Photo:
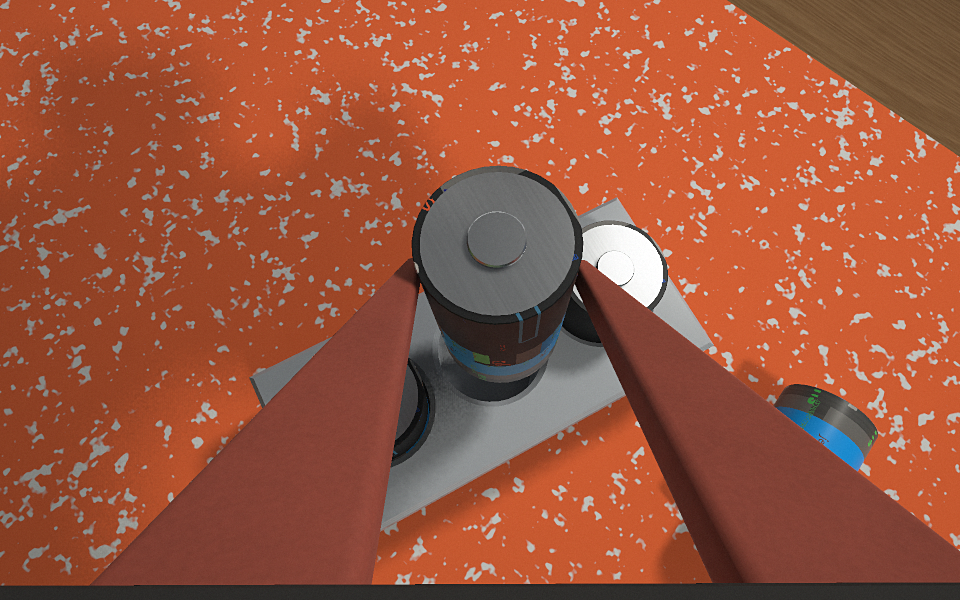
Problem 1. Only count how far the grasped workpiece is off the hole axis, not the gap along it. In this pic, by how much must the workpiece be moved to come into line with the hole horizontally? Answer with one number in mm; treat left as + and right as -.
+1 mm
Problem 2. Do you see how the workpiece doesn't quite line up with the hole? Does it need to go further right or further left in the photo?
It needs to go further left.
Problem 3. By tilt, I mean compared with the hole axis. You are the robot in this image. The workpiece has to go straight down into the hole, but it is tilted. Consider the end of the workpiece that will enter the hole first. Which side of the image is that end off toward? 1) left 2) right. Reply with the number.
2
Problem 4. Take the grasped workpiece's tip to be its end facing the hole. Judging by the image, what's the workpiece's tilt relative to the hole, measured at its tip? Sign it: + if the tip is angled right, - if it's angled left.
4.6°
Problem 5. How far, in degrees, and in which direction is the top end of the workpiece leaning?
4.6° to the left
